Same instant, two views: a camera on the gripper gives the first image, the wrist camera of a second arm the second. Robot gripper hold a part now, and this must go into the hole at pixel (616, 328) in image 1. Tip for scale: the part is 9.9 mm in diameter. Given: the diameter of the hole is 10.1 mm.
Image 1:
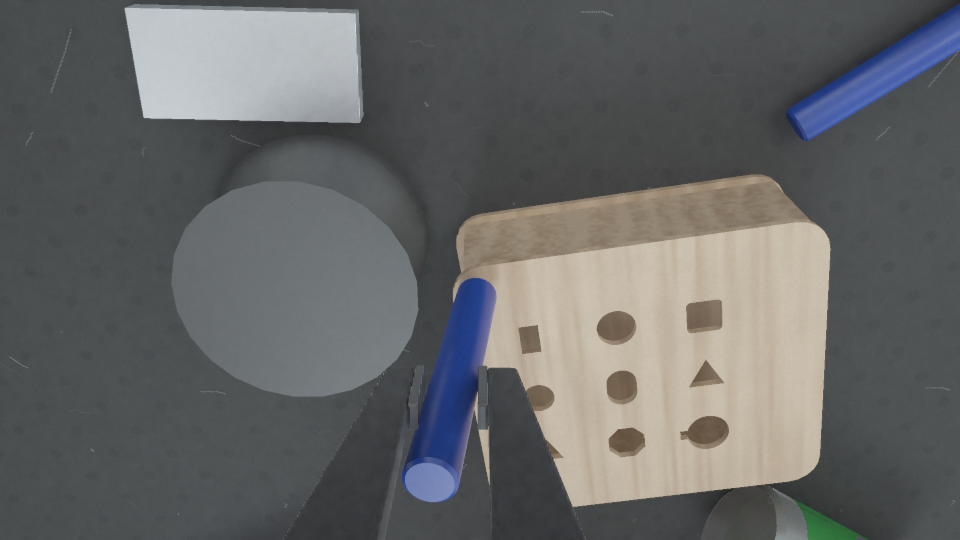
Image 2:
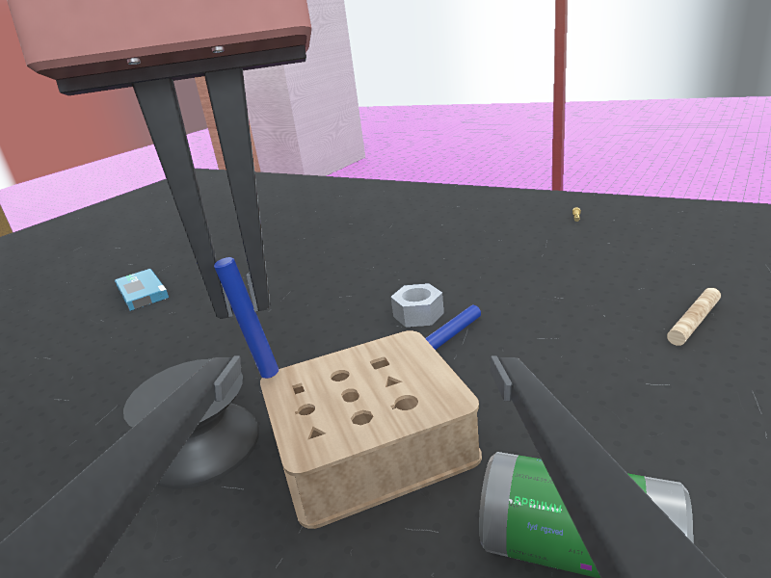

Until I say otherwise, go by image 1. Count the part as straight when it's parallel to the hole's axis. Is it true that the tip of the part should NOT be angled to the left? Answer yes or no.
no

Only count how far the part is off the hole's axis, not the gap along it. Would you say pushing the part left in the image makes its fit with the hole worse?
Yes

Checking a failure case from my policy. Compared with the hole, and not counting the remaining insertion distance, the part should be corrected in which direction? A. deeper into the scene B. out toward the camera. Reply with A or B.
A
